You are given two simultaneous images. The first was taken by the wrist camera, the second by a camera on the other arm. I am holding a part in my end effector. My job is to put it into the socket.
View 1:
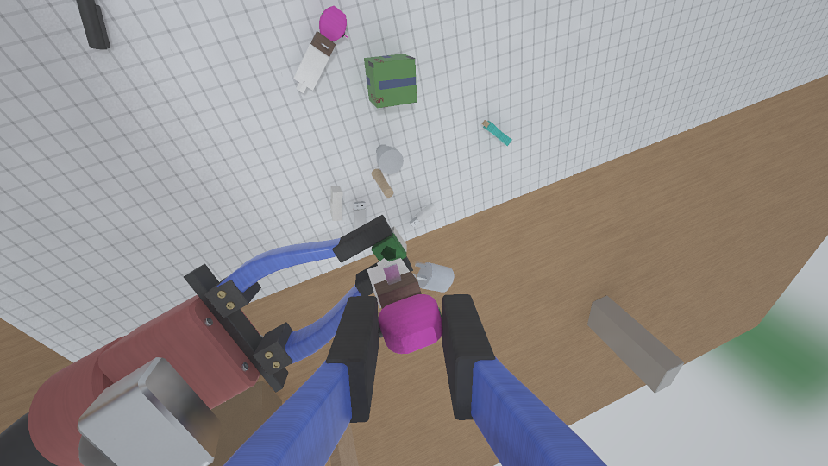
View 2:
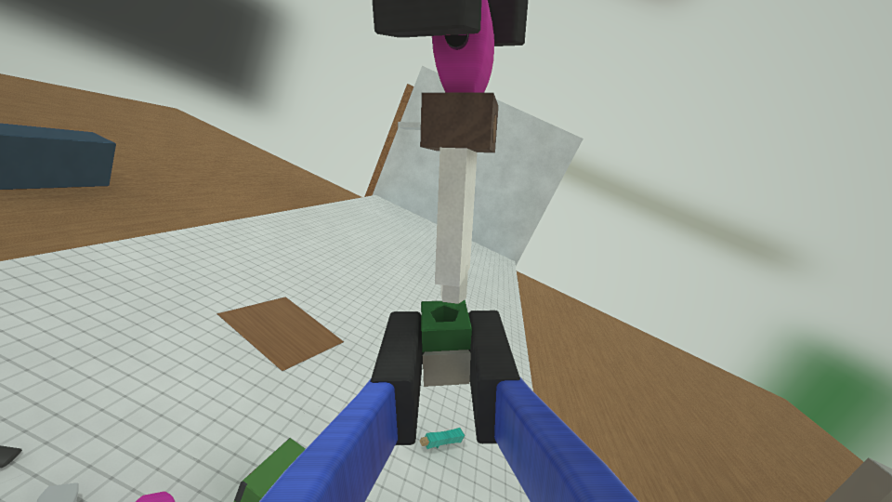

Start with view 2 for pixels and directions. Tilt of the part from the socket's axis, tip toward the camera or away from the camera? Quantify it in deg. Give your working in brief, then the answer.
If it were straight, the part would be seen about 56° from end-on
It's seen about 69° from end-on
Its back end leans 69 - 56 = 13° away from the camera, so its tip points toward the camera
So: Toward, 13°
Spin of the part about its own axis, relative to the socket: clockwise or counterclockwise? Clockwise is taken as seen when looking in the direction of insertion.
Clockwise
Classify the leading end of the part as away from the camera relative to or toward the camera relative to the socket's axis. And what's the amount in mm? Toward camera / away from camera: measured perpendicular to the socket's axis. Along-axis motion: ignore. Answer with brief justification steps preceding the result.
View 2: tip at (452, 298), socket at (444, 313)
View 1: tip at (383, 264), socket at (388, 253)
Let g be the gap along the axis, d the offset away from view 2's camera, and s the offset to the right in view 2
s ≈ 2.3 mm
In view 2 it looks 4.2 mm out along the axis: 0.81 g + 0.59 d - 0.01 s = 4.2
In view 1 it looks -1.9 mm across the axis (right is positive): 0.81 d + 0.59 s = -1.9
Solving: g = 8.1 mm, d = -4.0 mm
So: Toward, 4.0 mm
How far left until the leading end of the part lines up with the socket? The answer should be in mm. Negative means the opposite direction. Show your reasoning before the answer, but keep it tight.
Tip at (452, 298), socket at (444, 313)
Gap along the axis ≈ 8.1 mm
Pushed straight in, it lands at (452, 321)
Its miss has a component of 7.4 px right
Scale that way ≈ 3.25 px/mm
Offset = 7.4 / 3.25 = 2.3 mm
So: +2.3
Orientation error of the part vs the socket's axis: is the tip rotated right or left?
Left
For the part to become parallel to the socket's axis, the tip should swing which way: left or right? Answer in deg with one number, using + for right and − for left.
+2
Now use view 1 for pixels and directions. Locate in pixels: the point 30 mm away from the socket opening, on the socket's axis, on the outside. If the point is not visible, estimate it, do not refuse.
(385, 274)
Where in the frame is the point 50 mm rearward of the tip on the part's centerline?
(401, 302)
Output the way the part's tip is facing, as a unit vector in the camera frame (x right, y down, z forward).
[-0.24, -0.22, 0.95]
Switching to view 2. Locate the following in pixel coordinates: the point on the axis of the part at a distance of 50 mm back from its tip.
(461, 117)
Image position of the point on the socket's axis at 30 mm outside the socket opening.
(444, 224)
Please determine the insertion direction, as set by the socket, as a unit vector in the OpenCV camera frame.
[0.00, 0.90, 0.44]
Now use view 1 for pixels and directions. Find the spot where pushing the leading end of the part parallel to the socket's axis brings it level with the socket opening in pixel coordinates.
(384, 259)
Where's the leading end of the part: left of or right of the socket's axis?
Left
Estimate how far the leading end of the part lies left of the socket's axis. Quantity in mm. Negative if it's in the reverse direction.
+1.8
